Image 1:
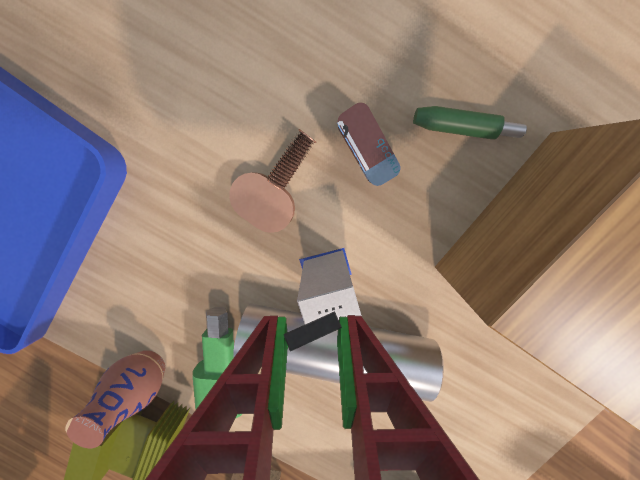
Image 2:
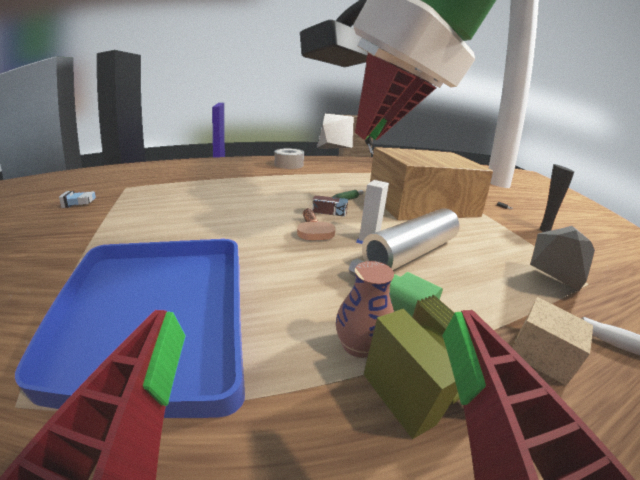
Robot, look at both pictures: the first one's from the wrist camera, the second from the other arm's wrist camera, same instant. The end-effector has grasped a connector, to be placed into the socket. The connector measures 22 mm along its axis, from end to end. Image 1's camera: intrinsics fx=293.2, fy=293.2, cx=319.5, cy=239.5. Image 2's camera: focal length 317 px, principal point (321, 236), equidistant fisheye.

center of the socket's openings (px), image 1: (329, 309)
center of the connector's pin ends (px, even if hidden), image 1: (312, 329)
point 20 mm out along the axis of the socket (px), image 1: (332, 342)
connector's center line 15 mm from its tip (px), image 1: (312, 330)
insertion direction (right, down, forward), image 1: [0.00, -0.23, 0.97]
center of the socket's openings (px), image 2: (378, 183)
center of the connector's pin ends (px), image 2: (372, 153)
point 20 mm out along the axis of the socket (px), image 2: (381, 158)
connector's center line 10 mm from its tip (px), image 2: (368, 141)
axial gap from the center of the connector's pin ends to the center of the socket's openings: 23.3 mm
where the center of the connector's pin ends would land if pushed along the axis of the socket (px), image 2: (368, 182)
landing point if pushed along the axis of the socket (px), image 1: (314, 293)

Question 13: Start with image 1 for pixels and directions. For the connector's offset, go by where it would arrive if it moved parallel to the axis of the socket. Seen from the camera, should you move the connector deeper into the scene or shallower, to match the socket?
Deeper

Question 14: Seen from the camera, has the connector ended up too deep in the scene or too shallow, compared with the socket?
Too shallow

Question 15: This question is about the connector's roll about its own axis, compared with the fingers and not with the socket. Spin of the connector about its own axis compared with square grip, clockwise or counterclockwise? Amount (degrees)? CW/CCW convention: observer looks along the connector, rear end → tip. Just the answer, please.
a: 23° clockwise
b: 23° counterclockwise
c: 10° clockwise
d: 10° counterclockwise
b

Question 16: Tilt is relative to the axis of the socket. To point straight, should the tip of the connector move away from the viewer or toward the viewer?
toward

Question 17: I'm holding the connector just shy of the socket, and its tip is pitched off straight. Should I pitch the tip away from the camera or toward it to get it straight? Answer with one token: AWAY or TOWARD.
TOWARD

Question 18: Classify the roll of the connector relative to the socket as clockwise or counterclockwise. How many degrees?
7° counterclockwise

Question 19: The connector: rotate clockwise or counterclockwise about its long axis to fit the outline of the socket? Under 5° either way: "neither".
clockwise

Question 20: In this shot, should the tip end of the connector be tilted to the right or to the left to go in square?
It should be tilted to the right.

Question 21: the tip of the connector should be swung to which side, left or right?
right

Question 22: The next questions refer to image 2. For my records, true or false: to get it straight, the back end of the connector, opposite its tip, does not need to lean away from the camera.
True

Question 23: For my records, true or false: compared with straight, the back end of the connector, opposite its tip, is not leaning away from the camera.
False
